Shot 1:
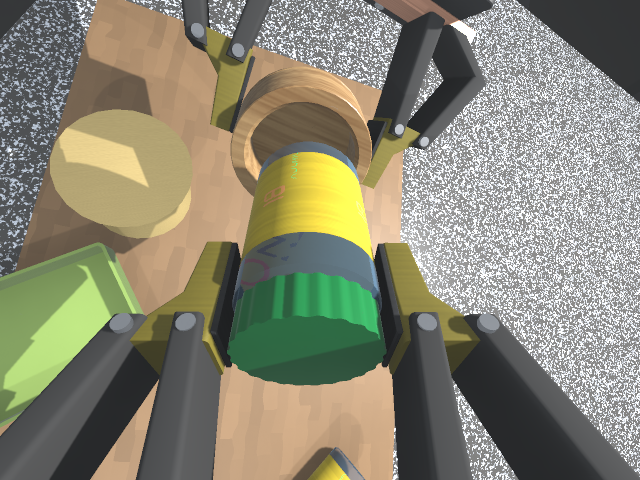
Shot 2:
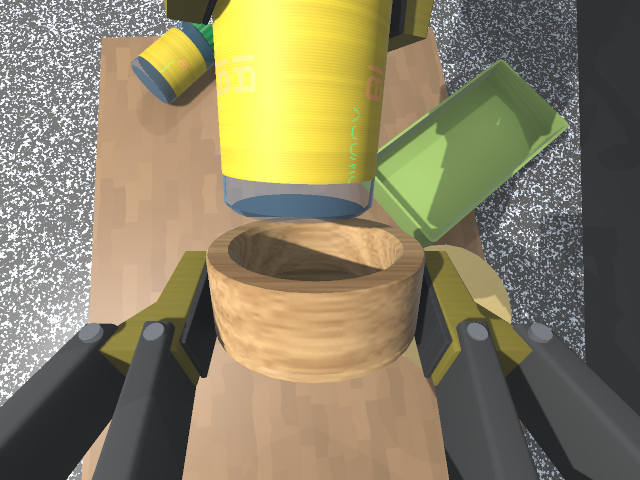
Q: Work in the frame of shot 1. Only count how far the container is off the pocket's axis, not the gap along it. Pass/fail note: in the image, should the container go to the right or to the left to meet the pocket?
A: To the left
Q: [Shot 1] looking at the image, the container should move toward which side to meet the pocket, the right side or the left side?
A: the left side
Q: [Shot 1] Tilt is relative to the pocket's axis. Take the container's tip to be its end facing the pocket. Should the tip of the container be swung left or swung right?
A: It should be swung left.
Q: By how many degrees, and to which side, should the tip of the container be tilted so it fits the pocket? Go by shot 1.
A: 2.3° to the left
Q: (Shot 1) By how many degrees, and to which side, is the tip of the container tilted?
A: 2.3° to the right
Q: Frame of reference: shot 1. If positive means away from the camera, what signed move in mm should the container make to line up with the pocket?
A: -7 mm
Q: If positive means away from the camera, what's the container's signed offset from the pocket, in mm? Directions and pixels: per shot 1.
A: +7 mm
